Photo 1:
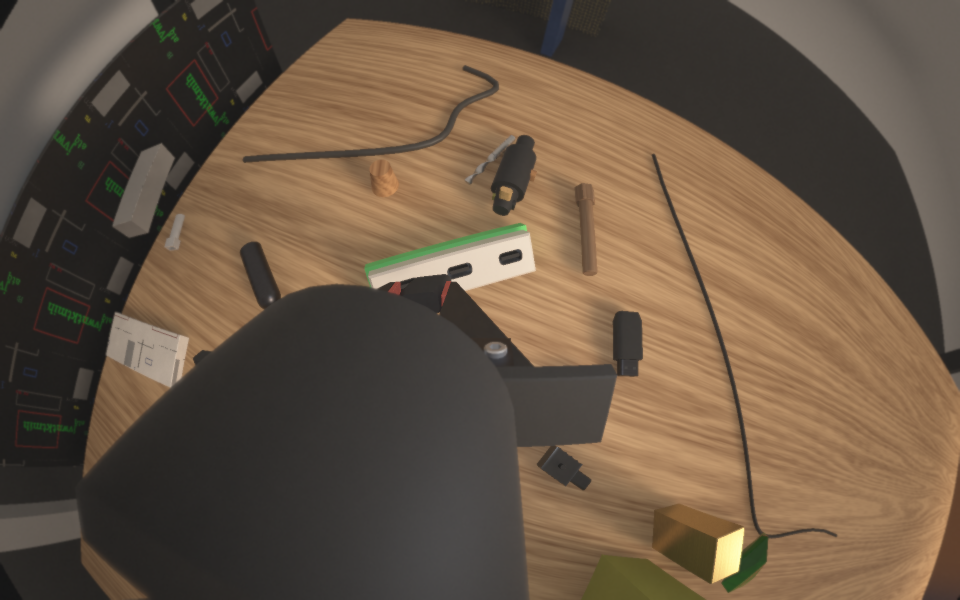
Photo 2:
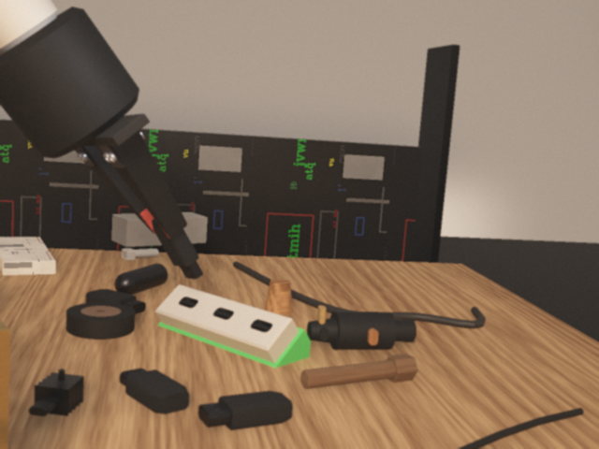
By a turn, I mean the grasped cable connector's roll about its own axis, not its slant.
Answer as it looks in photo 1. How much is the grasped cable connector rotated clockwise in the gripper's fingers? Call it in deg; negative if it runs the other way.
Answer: -6.3

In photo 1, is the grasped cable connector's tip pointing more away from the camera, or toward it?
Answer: Away

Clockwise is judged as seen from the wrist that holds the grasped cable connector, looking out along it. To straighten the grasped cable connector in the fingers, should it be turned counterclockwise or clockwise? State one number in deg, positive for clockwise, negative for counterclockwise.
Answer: 6.3
